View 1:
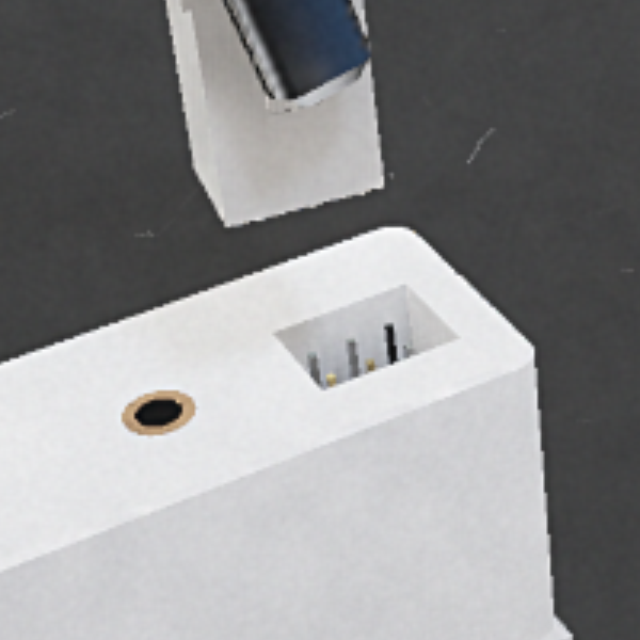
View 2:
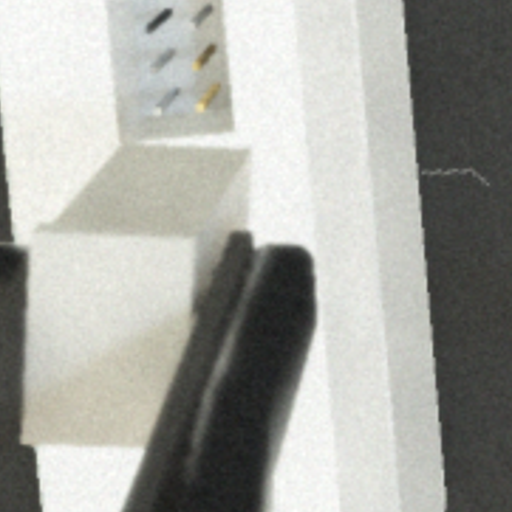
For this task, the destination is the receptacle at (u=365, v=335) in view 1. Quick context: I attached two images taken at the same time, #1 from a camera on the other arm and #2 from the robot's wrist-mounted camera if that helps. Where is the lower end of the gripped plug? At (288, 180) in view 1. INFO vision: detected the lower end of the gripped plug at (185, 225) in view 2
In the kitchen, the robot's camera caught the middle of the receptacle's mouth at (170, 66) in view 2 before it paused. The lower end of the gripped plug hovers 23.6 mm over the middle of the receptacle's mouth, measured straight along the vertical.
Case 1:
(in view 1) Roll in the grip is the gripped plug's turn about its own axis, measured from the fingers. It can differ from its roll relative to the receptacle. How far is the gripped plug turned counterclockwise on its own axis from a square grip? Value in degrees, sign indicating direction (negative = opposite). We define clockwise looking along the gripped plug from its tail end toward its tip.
-3

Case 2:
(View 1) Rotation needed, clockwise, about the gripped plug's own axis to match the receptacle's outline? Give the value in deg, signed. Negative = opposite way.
-8

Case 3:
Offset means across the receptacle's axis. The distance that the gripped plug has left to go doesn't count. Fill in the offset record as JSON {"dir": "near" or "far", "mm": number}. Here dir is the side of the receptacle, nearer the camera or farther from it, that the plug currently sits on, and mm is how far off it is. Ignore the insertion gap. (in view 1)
{"dir": "near", "mm": 8.8}

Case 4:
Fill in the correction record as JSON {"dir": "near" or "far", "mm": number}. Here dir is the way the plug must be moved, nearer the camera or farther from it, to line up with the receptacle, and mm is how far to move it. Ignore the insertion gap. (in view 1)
{"dir": "far", "mm": 8.8}
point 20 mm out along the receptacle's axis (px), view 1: (342, 158)
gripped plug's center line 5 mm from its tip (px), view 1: (281, 130)
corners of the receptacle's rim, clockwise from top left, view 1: (272, 332), (405, 283), (460, 338), (322, 391)
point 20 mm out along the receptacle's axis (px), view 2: (112, 127)
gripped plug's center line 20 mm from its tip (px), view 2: (119, 324)
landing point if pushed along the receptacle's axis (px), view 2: (242, 138)
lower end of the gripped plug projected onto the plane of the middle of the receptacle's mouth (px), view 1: (319, 396)
